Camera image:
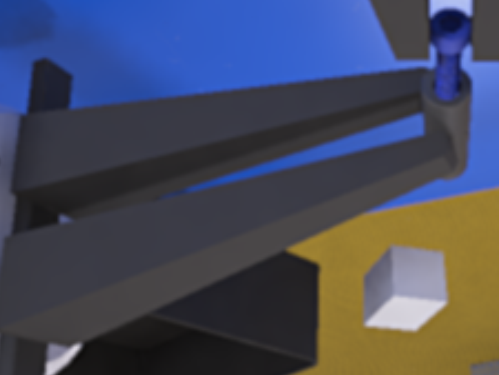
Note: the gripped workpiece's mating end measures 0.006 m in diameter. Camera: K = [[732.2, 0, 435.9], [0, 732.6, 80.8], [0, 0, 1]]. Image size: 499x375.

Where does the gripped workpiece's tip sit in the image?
[447, 90]
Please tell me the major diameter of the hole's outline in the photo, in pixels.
28
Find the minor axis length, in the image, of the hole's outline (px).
24
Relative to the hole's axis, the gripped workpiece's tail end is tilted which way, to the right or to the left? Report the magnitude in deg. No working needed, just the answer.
1.5° right
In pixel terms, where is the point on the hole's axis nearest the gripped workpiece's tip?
[446, 83]
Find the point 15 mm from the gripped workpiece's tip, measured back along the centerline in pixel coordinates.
[448, 59]
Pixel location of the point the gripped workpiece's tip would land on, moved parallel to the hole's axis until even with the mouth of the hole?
[447, 91]
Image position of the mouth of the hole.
[446, 85]
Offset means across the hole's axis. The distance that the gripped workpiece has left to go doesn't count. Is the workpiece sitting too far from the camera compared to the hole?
No
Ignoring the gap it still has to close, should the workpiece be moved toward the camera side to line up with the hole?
No
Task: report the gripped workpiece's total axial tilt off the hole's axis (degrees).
2.0
